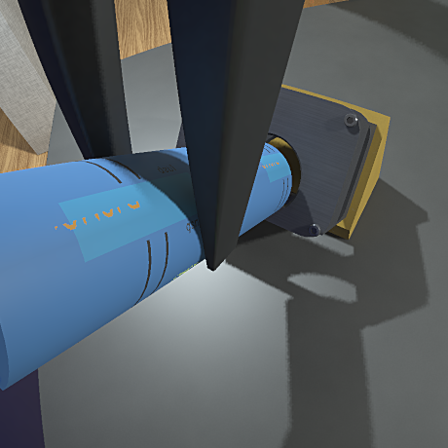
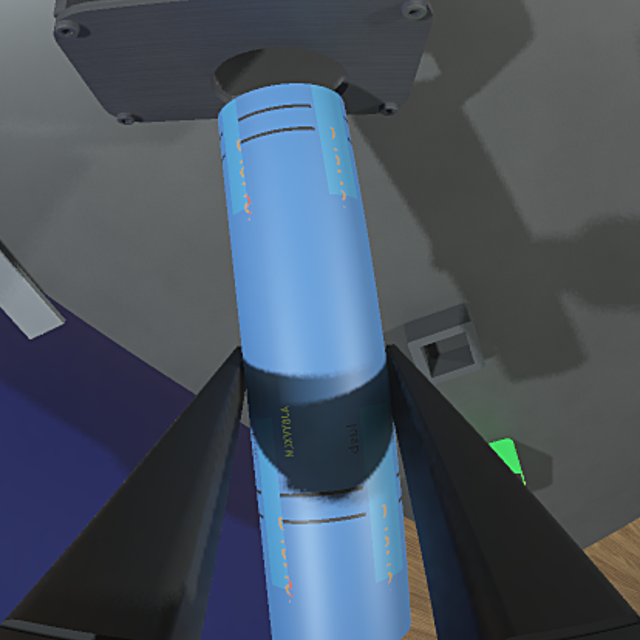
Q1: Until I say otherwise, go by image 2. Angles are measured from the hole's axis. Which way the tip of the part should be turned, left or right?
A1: It should be turned to the right.

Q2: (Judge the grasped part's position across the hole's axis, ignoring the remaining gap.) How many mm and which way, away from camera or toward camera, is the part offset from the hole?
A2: 2.3 mm away from the camera.

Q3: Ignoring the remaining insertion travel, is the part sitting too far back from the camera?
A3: Yes.

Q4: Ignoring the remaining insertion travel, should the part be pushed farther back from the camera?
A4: No.
